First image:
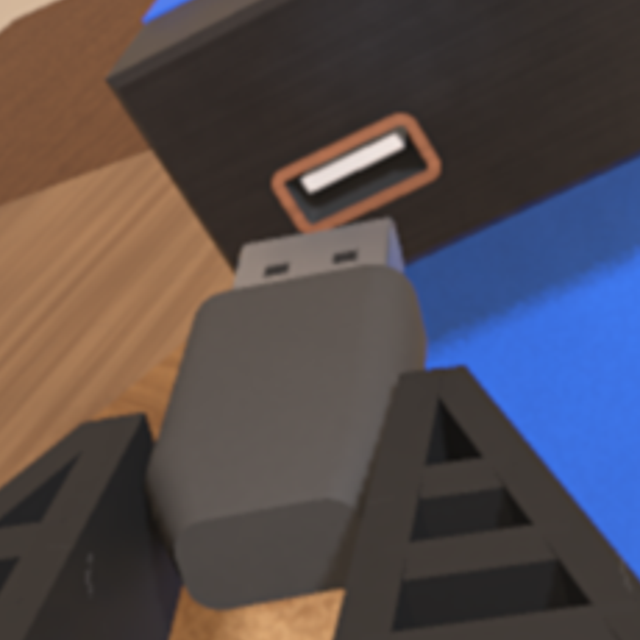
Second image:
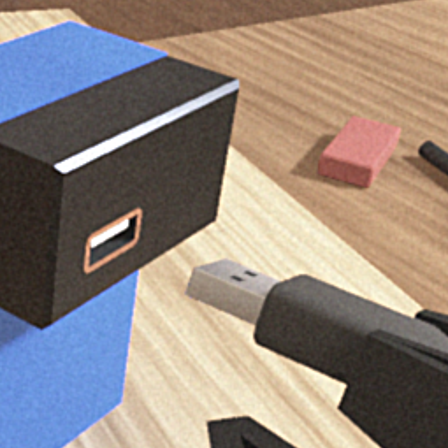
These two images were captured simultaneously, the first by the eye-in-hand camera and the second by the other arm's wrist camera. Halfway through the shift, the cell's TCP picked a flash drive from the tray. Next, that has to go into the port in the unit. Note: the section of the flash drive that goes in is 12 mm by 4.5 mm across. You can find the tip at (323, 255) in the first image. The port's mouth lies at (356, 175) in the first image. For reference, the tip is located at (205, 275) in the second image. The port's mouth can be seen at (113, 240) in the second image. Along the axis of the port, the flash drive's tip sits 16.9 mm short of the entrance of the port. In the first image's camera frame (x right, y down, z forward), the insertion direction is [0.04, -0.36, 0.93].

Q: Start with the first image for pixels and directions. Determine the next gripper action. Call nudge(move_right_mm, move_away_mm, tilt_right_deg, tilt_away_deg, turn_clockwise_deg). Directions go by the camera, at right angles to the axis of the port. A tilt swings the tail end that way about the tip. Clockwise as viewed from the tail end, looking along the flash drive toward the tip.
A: nudge(0.5, 0.8, -4, 2, -17)
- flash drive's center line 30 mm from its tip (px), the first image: (286, 474)
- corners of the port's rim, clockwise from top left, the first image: (281, 181), (403, 122), (431, 168), (310, 226)
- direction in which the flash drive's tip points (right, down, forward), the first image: [-0.04, -0.35, 0.94]
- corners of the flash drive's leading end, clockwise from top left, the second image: (192, 266), (225, 257), (216, 284), (183, 295)
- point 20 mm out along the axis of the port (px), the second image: (221, 289)
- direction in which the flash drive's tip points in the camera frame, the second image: [-0.81, -0.37, 0.45]
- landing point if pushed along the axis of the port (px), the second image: (114, 234)
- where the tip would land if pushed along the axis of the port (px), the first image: (352, 165)
